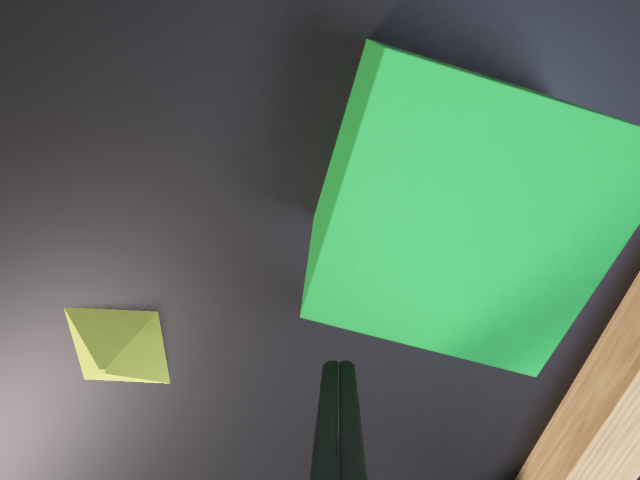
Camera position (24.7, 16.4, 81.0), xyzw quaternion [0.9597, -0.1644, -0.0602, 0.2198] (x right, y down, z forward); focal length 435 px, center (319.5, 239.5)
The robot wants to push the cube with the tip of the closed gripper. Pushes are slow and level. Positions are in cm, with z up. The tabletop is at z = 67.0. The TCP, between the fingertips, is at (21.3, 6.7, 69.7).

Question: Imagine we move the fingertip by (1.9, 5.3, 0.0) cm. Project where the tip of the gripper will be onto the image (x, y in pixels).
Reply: (342, 212)

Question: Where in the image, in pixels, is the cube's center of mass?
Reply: (443, 191)

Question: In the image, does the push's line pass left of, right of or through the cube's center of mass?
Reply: Left of it

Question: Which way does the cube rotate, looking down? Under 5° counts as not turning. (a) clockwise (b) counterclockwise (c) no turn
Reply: a

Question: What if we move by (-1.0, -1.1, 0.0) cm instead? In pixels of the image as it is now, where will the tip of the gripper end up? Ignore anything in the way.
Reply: (320, 394)

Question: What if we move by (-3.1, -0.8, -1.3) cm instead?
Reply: (269, 377)
